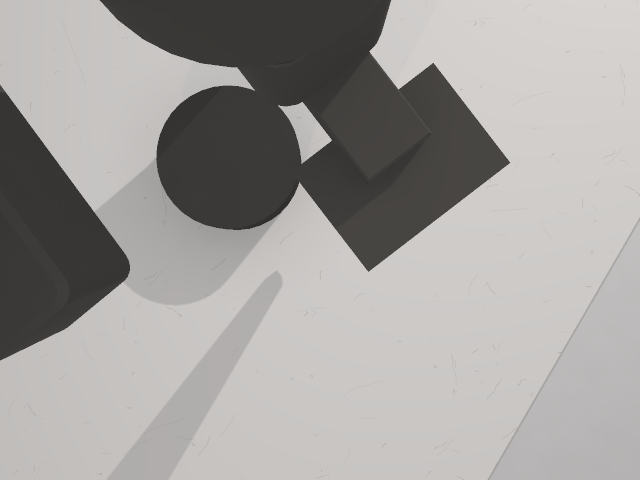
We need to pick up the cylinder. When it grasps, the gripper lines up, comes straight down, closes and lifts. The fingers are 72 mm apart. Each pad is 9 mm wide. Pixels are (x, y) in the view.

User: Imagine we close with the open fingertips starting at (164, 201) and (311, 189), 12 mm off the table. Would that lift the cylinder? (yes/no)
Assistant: yes
